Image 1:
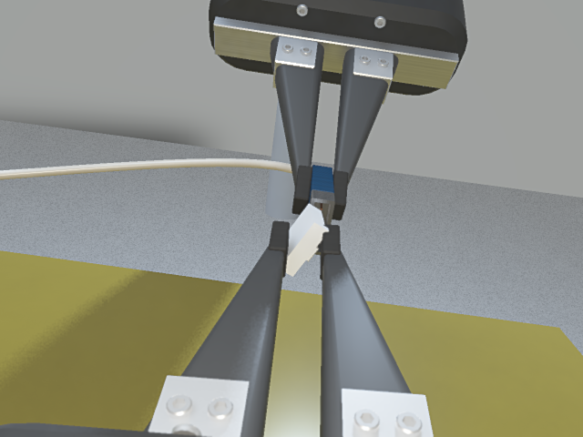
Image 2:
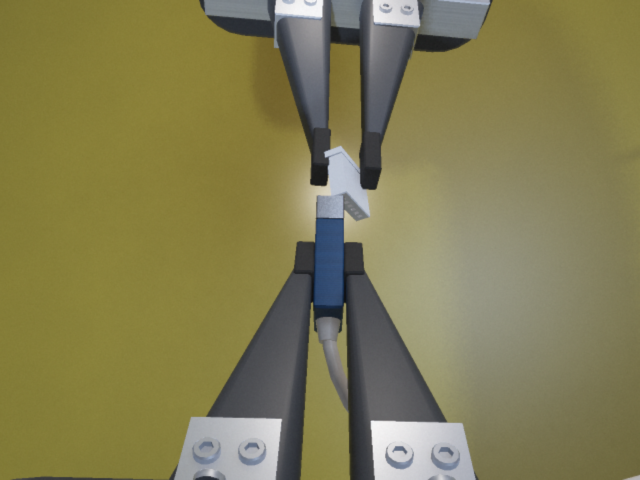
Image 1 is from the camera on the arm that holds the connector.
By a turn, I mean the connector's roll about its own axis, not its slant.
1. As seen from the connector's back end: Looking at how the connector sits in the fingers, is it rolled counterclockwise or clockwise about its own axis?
clockwise

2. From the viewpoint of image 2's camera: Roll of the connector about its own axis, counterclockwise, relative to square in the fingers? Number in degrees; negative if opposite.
32

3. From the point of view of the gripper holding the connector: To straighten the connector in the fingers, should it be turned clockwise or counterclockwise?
counterclockwise
